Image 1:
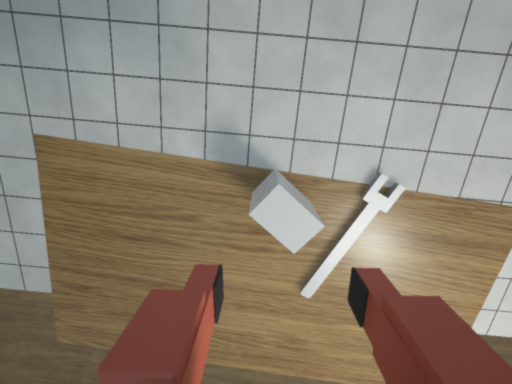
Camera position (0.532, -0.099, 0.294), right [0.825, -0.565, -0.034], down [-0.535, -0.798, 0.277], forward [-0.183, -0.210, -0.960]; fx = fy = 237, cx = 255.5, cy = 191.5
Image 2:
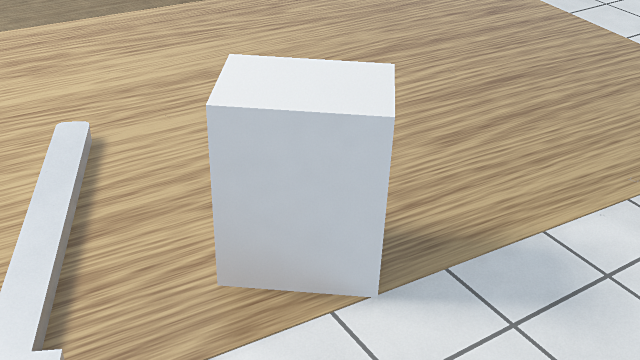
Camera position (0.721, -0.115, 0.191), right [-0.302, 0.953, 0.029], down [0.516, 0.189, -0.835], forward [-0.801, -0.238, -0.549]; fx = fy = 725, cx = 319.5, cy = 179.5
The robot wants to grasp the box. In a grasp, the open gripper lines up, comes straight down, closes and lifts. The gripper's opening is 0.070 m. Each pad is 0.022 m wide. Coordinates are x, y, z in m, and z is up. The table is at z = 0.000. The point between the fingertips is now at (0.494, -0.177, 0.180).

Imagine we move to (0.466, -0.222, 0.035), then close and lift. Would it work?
No

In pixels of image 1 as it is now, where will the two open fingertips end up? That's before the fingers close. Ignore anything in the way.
(247, 242) and (304, 243)

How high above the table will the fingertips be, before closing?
0.035 m

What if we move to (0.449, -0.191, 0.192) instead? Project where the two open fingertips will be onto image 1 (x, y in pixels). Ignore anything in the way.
(170, 349) and (295, 353)

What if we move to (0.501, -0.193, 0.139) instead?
(252, 257) and (348, 259)

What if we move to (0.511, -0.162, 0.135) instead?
(239, 215) and (337, 217)

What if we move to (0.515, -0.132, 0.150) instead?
(215, 184) and (327, 185)

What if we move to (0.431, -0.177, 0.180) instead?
(141, 328) and (255, 332)

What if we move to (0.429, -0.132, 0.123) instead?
(137, 234) and (224, 235)

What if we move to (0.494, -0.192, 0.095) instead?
(248, 234) and (325, 235)

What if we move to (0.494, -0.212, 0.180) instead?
(258, 323) and (378, 327)
